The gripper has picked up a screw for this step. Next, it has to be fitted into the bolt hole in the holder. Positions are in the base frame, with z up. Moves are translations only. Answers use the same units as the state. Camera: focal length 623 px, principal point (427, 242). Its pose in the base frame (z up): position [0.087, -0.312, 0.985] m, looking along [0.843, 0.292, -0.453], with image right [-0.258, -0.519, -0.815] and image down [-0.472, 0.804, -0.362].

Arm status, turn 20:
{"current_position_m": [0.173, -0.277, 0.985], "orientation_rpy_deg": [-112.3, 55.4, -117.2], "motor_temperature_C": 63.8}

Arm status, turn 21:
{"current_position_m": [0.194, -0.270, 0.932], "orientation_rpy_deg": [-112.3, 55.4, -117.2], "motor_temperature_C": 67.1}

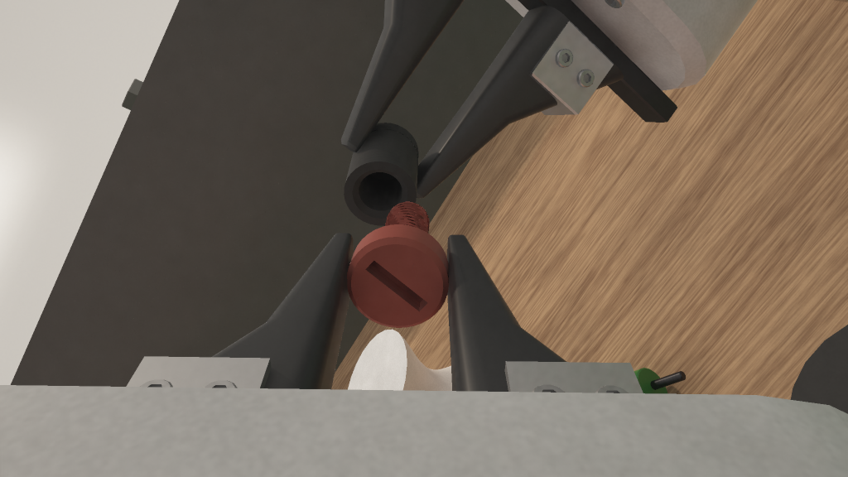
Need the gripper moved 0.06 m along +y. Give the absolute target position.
[0.194, -0.210, 0.932]

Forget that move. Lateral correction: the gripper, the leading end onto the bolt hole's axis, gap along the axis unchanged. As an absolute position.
[0.196, -0.270, 0.940]

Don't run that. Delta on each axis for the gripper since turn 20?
[0.021, 0.007, -0.053]
